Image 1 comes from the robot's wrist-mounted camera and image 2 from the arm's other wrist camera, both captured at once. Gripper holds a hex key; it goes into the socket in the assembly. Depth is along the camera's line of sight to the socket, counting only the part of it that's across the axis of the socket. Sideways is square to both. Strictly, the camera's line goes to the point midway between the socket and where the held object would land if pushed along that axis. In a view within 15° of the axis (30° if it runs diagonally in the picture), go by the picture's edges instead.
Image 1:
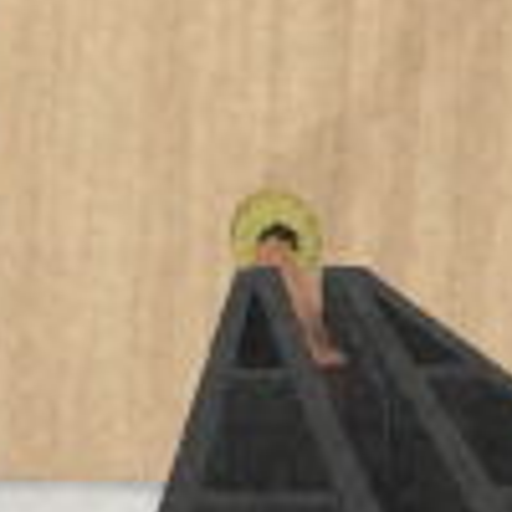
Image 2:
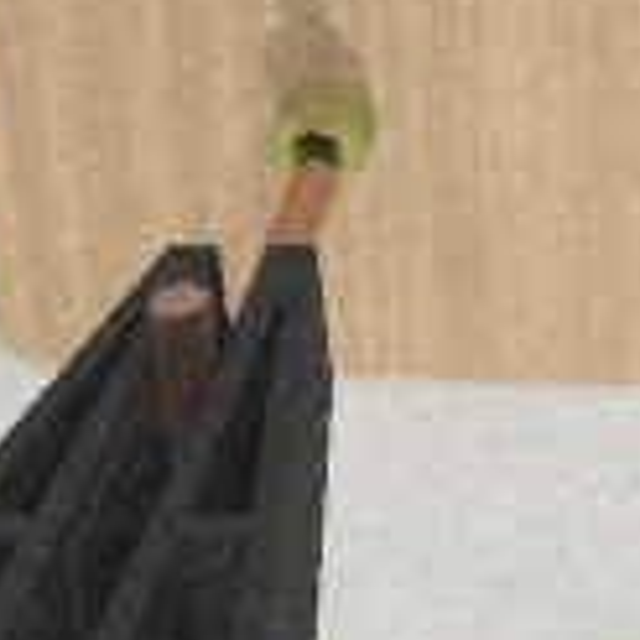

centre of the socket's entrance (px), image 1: [278, 245]
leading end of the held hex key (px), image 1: [272, 255]
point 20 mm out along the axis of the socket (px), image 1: [303, 309]
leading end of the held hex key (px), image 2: [318, 176]
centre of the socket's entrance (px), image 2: [315, 154]
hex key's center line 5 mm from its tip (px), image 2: [304, 210]
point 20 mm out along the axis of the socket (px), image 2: [257, 294]
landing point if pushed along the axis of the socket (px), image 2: [327, 154]
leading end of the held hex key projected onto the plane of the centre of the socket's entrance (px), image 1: [268, 245]

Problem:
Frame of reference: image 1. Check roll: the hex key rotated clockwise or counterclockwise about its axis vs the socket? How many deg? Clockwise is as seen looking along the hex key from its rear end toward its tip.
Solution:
Can't tell exactly from this view: probably between 7° clockwise and 22° counterclockwise. A closer look or another angle would help.

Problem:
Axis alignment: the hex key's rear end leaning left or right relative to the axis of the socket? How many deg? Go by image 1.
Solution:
Unclear from this view: probably between 27° left and 8° right. I'd look again from closer, or from another side.

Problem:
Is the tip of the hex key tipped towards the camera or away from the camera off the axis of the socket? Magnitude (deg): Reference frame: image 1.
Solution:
Hard to tell from this view: somewhere between 17° towards and 18° away. A closer look or another angle would help.

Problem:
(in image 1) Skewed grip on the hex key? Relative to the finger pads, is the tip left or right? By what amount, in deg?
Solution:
Unclear from this view: probably between 10° left and 26° right. A closer look or another angle would help.
